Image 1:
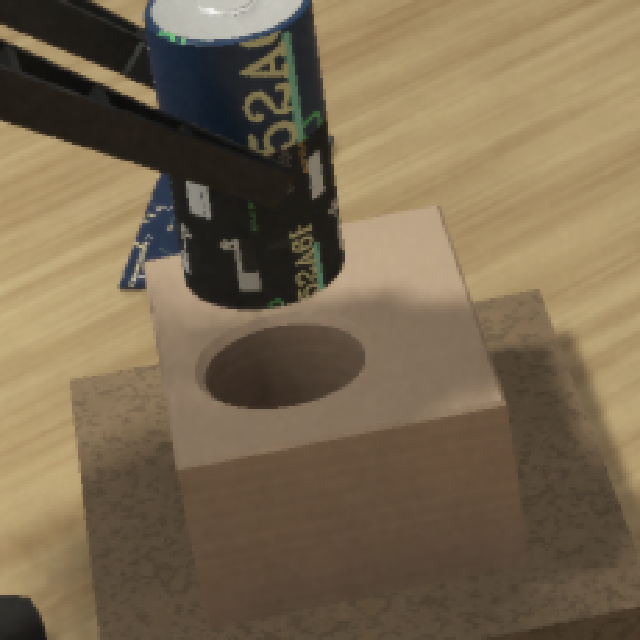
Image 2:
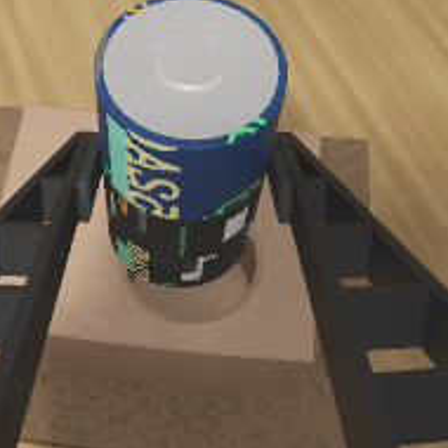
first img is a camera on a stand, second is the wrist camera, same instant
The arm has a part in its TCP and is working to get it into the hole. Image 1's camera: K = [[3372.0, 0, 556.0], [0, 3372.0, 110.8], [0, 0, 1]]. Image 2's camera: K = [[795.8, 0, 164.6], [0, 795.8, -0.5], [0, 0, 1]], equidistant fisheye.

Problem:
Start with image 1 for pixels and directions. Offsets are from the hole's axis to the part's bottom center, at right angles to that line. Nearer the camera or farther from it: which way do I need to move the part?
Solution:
Nearer the camera.
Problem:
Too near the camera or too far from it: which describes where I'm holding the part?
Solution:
Too far from it.
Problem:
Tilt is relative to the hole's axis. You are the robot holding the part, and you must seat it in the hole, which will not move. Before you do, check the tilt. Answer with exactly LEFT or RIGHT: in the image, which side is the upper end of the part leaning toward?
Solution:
RIGHT
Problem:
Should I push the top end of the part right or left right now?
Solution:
Left
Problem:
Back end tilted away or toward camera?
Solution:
toward
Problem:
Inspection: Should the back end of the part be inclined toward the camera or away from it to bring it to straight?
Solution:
The back end should be inclined 2° away from the camera.
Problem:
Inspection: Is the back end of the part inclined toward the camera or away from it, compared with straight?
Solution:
The back end is inclined 2° toward the camera.
